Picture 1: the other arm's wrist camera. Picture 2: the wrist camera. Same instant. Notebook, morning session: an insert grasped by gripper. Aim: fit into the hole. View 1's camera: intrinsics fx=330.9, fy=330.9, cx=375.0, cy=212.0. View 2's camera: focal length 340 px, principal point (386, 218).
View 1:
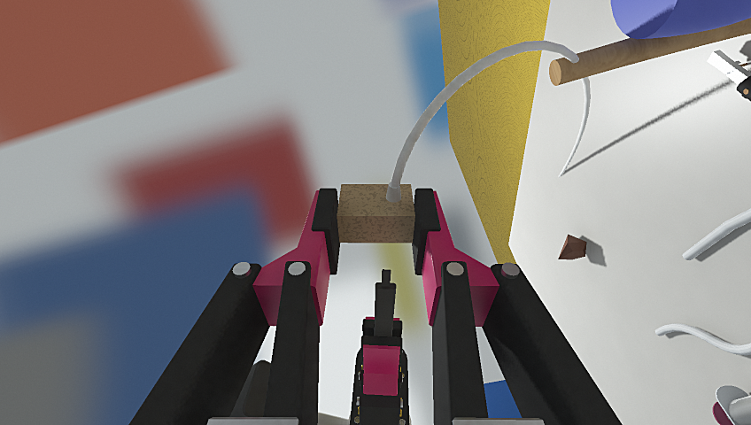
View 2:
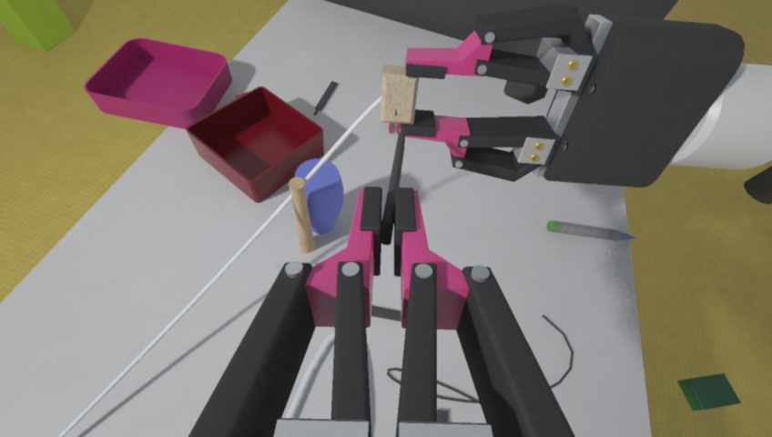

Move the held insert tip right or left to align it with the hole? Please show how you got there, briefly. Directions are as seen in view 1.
Tip at (386, 269), hole at (392, 227)
Gap along the axis ≈ 22.8 mm
Pushed straight in, it lands at (387, 233)
Its miss has a component of 4.3 px left
Scale that way ≈ 2.43 px/mm
Offset = 4.3 / 2.43 = 1.8 mm
=> Right
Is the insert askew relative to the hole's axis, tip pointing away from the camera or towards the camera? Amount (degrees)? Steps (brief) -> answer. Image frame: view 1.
Tip at (386, 269)
50 mm back along its center line: (383, 320)
If it were straight, that would be at (384, 328)
The difference has a component of 7.8 px away from the camera
At about 1.63 px/mm, that's 7.8 / 1.63 = 4.8 mm
Its tail end leans asin(4.8 / 50) = 6° that way, so its tip points towards the camera
=> 6° towards
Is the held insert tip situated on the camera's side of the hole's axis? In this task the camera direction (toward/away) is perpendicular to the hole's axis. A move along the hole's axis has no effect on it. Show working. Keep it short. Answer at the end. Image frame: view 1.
View 1: tip at (386, 269), hole at (392, 227)
View 2: tip at (403, 129), hole at (396, 113)
Let g be the gap along the axis, d the offset away from view 1's camera, and s the offset to the right in view 1
s ≈ -1.8 mm
In view 1 it looks 19.2 mm out along the axis: 0.73 g - 0.68 d - 0.01 s = 19.2
In view 2 it looks 3.7 mm across the axis (right is positive): -1.0 d - 0.03 s = 3.7
Solving: g = 22.9 mm, d = -3.6 mm
=> Yes
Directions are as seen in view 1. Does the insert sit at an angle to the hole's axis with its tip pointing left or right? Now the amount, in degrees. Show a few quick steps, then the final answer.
Tip at (386, 269)
50 mm back along its center line: (383, 320)
If it were straight, that would be at (384, 328)
The difference has a component of 1.0 px left
At about 1.8 px/mm, that's 1.0 / 1.8 = 0.6 mm
Its tail end leans asin(0.6 / 50) = 1° that way, so its tip points right
=> 1° right
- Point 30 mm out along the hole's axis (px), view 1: (390, 273)
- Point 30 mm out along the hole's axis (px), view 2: (396, 139)
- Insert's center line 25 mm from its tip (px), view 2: (399, 155)
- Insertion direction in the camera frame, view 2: [0.02, -0.68, 0.73]
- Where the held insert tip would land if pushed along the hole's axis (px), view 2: (402, 110)
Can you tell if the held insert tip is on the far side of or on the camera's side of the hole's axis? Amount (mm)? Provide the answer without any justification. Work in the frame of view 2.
1.6 mm to the camera's side
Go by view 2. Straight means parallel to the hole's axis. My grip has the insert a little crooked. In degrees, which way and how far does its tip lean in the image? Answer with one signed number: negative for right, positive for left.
-5°
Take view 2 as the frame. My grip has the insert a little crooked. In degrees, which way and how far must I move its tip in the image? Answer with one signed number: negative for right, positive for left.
5°
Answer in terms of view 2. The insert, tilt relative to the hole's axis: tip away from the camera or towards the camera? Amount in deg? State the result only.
1° away
